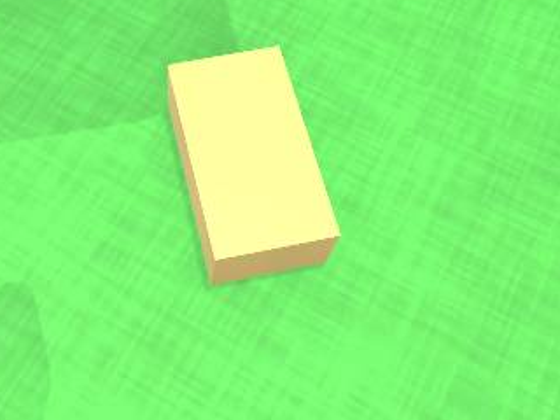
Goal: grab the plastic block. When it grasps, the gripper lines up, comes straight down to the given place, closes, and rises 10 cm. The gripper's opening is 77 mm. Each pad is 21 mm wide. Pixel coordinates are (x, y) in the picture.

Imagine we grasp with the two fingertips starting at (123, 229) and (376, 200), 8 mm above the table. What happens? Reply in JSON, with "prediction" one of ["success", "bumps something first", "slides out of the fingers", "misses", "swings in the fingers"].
{"prediction": "success"}
